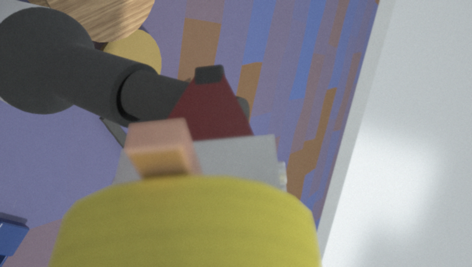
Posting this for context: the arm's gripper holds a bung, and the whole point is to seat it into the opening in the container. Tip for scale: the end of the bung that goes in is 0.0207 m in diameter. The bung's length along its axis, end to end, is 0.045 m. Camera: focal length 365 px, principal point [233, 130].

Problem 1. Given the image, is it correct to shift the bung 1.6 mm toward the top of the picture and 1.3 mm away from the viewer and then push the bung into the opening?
No. That move goes the wrong way. Tilt the bung's rear end 6 degrees toward the viewer, pivoting on its tip. Shift the bung 1.6 mm toward the bottom of the picture and 1.3 mm away from the viewer. Then guide it straight in.
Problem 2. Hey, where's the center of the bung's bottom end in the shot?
[138, 92]
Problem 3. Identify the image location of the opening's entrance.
[137, 96]
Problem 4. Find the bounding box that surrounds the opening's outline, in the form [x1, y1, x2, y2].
[116, 70, 157, 121]
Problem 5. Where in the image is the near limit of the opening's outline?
[118, 89]
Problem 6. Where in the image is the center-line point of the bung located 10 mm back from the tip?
[157, 99]
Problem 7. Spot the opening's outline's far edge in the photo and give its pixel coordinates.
[155, 102]
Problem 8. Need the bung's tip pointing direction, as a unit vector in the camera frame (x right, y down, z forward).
[-0.85, -0.31, 0.42]
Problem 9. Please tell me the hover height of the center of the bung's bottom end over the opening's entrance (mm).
1.0 mm
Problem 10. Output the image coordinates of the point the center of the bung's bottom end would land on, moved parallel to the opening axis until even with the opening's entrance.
[136, 92]
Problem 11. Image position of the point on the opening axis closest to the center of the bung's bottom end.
[139, 97]
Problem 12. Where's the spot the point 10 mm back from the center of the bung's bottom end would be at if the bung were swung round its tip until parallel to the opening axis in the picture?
[155, 98]
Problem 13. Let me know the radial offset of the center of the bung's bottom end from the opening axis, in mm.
2.1 mm
